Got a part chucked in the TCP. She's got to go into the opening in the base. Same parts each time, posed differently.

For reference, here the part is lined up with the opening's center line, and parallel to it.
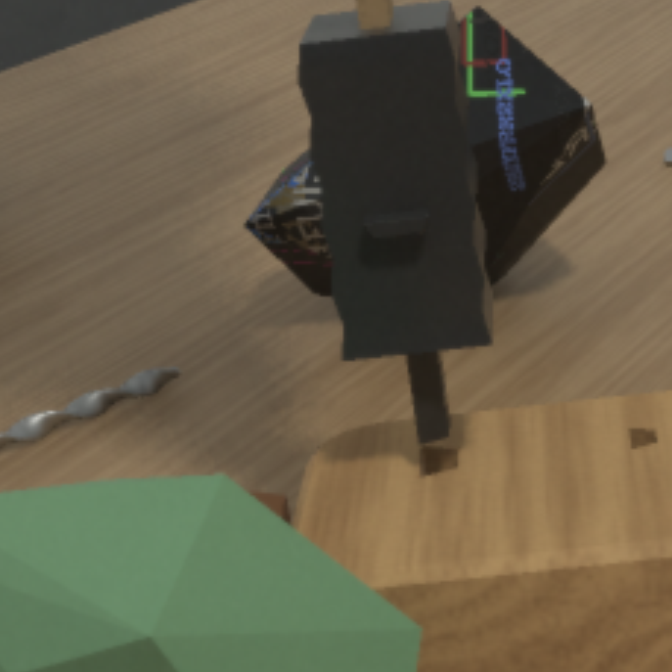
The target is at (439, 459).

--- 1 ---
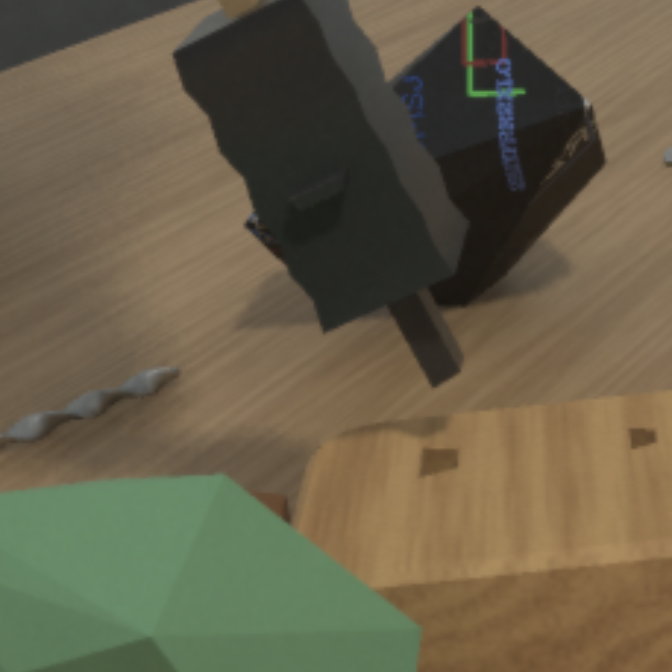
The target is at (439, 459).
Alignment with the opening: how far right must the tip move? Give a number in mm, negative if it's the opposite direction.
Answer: -2.3
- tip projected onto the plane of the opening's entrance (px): (459, 442)
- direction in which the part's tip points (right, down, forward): [0.45, 0.83, 0.33]
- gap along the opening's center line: 7.9 mm

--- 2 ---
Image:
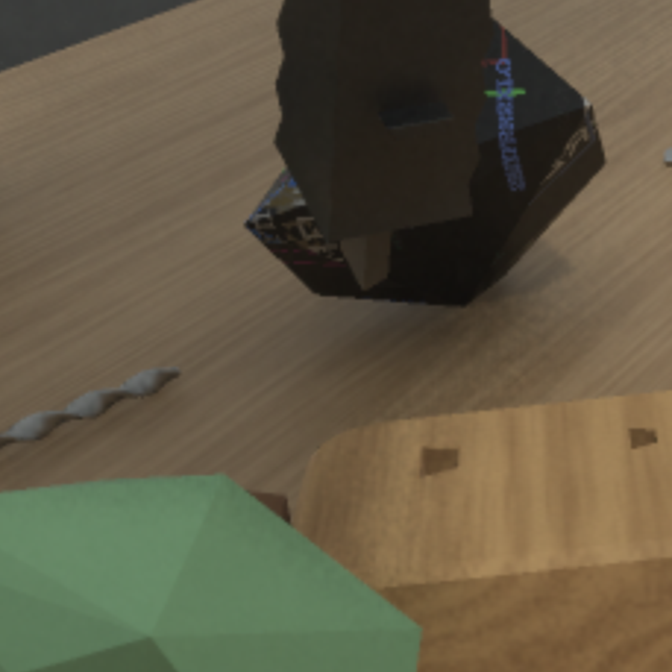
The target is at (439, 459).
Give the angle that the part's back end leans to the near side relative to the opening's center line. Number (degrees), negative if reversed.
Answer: 25
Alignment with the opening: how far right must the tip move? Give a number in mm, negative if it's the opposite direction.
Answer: 4.5
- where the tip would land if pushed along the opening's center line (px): (394, 456)
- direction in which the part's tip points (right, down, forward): [-0.11, 0.71, 0.70]
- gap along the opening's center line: 20.3 mm

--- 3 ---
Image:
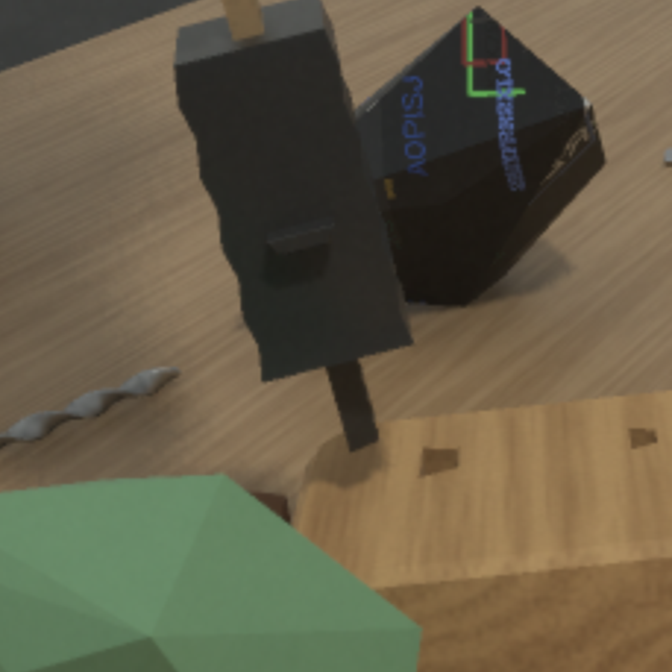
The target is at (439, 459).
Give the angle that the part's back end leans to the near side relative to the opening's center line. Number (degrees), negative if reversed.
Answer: 3
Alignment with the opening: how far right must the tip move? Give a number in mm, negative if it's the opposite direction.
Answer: 7.0
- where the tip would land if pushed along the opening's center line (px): (371, 487)
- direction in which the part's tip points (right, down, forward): [0.21, 0.88, 0.41]
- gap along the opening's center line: 5.5 mm

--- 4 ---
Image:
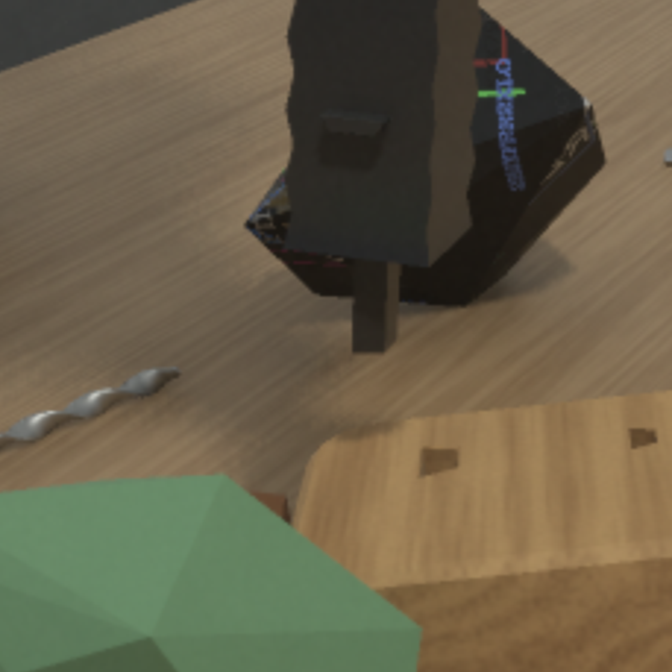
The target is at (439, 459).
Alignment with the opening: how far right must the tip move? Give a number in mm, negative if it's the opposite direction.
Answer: 4.5
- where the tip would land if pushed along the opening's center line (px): (393, 458)
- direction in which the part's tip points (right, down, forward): [-0.06, 0.94, 0.35]
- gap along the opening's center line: 12.4 mm

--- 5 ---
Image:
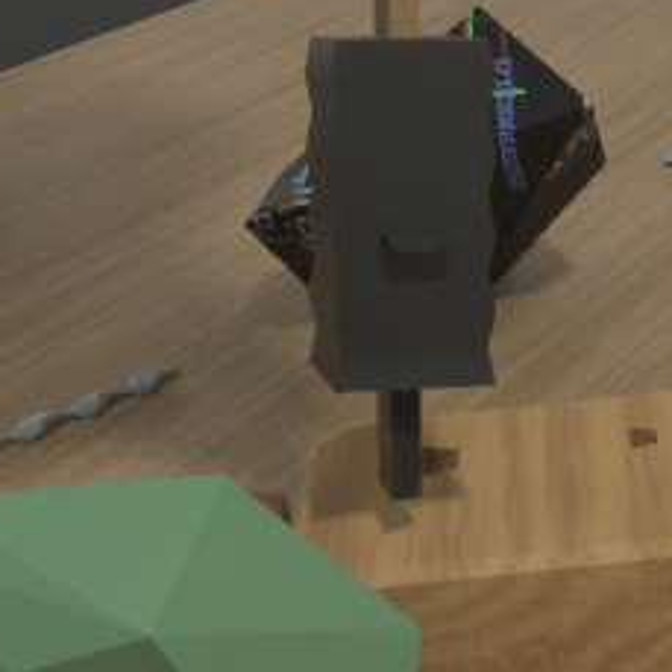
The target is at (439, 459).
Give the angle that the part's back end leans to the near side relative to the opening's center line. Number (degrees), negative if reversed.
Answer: -9
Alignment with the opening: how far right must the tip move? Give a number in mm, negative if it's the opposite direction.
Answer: 4.1
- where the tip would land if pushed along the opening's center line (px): (406, 530)
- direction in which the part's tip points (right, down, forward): [0.00, 0.98, 0.19]
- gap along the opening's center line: 3.9 mm

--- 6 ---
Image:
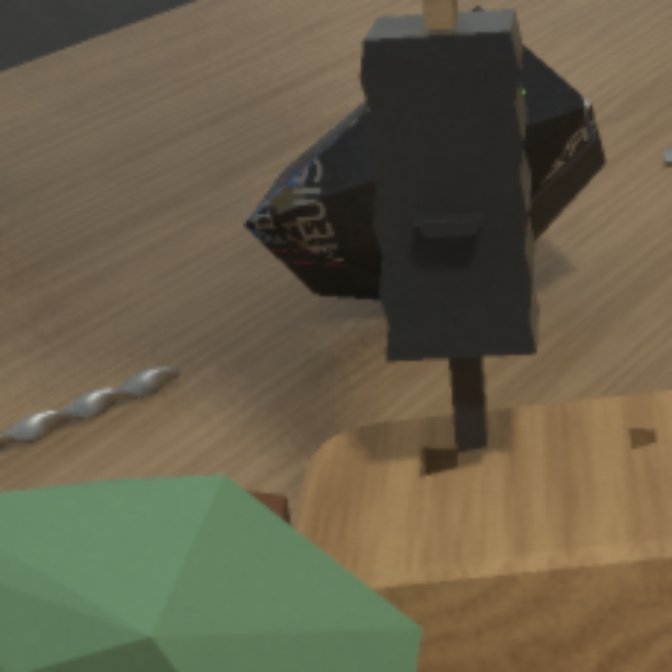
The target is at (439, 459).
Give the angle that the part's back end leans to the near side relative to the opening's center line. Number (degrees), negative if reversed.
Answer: -2
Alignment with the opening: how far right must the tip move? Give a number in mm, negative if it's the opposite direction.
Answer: -3.6
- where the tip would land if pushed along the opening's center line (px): (476, 461)
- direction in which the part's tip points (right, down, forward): [0.06, 0.95, 0.32]
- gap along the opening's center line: 2.2 mm

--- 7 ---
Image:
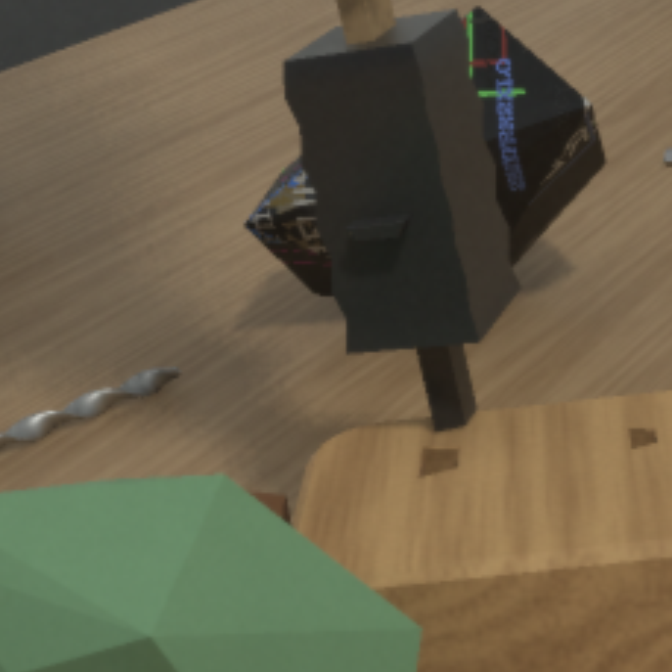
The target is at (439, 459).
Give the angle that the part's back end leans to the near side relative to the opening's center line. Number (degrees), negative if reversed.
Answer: 0
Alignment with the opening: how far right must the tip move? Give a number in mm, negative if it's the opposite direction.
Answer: -2.5
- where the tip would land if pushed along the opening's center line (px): (458, 421)
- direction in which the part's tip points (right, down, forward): [0.19, 0.92, 0.35]
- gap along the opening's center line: 0.3 mm
